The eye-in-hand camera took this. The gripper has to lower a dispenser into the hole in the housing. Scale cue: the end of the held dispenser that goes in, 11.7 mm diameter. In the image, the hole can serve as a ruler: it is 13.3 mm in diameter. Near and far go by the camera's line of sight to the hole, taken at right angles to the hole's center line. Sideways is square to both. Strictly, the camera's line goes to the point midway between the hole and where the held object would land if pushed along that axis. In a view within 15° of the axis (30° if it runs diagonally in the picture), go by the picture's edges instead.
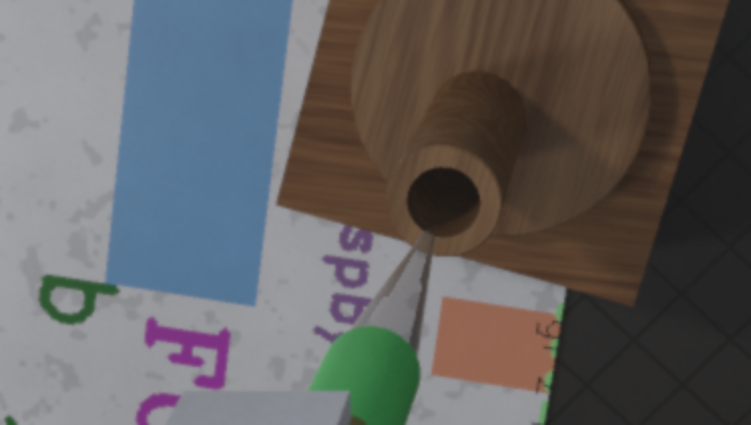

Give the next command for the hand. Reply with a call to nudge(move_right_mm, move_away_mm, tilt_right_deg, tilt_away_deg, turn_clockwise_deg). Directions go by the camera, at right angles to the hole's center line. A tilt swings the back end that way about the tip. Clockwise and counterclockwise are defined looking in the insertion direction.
nudge(0.2, -0.4, 0, 0, 0)
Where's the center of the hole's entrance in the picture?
x=443, y=202
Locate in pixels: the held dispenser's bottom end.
x=428, y=237
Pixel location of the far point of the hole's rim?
x=430, y=234
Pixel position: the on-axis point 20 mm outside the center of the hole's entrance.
x=428, y=239
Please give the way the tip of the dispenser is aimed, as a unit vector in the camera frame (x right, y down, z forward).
[0.02, -0.20, 0.98]
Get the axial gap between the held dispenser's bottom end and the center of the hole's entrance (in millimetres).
18 mm
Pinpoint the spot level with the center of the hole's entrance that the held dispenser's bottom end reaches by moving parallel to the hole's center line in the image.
x=441, y=203
